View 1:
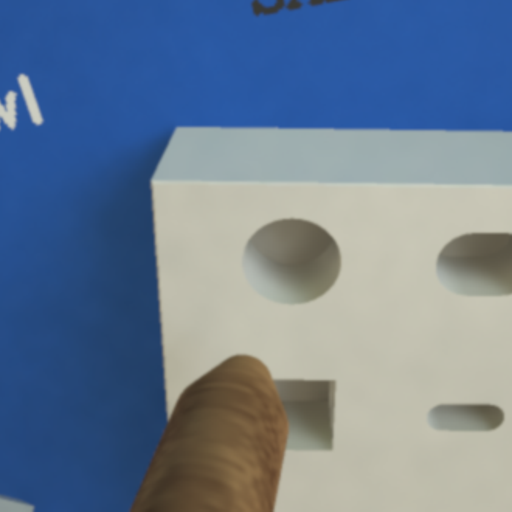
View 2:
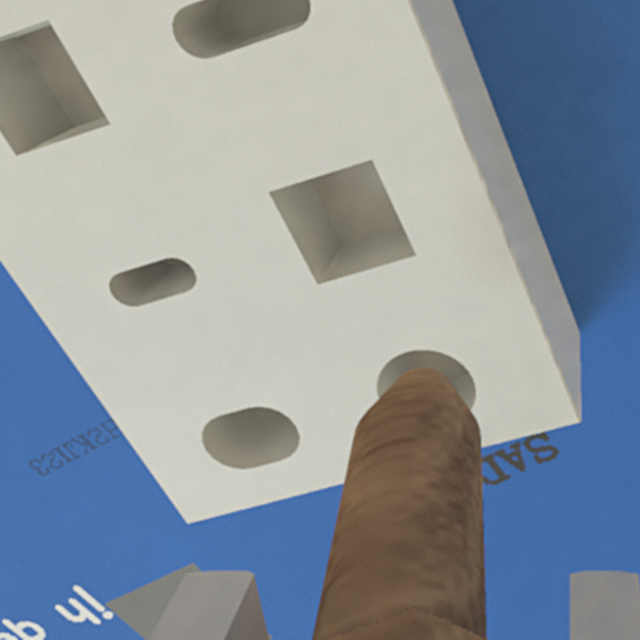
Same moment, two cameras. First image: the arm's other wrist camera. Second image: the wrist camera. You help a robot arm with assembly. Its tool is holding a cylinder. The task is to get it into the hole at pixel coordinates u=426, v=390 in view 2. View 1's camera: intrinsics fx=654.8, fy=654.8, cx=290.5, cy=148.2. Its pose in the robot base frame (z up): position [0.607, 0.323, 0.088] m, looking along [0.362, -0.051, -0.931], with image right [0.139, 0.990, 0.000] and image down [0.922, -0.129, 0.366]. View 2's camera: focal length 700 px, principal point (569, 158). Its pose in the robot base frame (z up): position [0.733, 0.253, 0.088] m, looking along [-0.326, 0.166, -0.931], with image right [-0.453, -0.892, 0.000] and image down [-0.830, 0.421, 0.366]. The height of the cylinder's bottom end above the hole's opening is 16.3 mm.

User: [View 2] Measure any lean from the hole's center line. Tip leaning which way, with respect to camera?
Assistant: Away from the camera.

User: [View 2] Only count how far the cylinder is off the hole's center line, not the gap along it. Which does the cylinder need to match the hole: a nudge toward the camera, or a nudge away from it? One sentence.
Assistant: It needs a nudge away from the camera.

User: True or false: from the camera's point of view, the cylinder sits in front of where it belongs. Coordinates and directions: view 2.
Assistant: True
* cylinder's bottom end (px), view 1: (244, 376)
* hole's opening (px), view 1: (291, 262)
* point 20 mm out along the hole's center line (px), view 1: (291, 332)
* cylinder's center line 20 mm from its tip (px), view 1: (215, 474)
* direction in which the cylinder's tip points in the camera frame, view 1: [0.13, -0.33, 0.93]
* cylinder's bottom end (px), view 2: (422, 391)
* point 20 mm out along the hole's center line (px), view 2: (401, 478)
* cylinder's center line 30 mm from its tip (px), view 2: (406, 569)
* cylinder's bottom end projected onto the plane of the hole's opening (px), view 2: (440, 328)
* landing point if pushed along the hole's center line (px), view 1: (250, 316)
